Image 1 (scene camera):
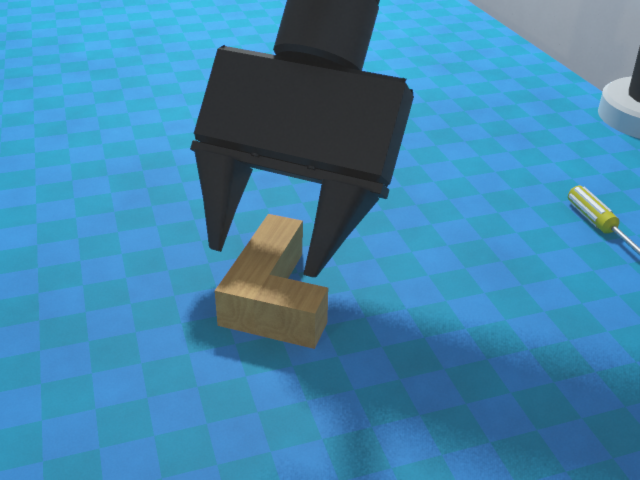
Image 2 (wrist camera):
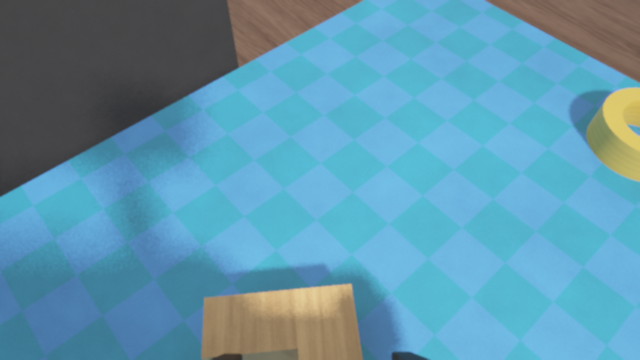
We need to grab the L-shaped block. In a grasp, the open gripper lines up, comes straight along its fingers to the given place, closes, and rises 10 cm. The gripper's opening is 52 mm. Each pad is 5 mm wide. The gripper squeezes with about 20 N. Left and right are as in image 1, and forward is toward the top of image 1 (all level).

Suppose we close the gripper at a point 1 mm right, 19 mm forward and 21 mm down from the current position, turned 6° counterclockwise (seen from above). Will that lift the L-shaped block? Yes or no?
Yes
